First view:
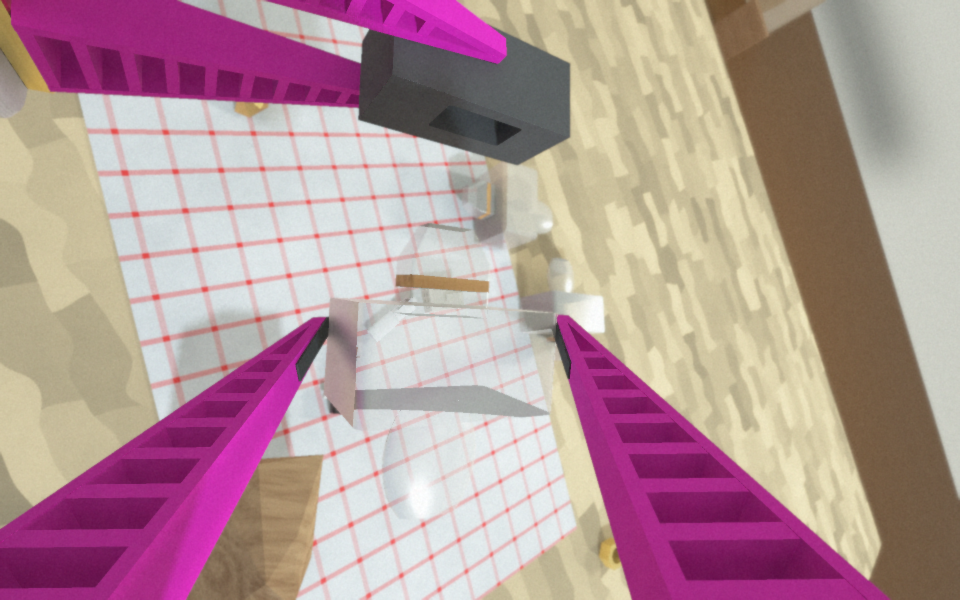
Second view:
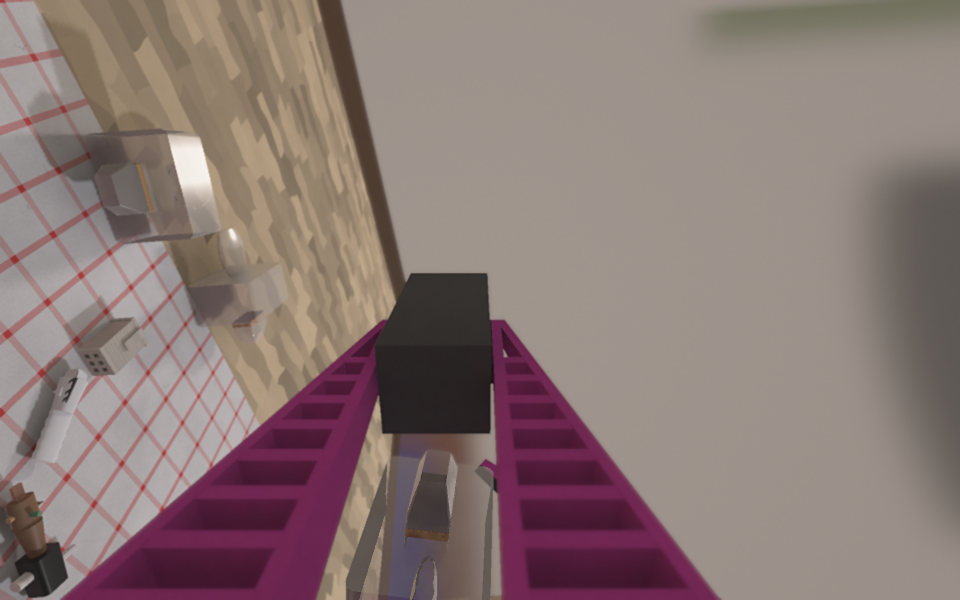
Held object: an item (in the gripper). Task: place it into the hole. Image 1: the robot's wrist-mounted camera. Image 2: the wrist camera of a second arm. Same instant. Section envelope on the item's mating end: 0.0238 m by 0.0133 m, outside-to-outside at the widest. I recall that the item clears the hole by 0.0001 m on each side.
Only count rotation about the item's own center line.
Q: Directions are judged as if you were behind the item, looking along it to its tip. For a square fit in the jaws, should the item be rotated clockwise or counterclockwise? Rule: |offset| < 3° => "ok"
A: counterclockwise
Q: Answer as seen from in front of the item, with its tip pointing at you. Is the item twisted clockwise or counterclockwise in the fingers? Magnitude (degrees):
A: 29° counterclockwise
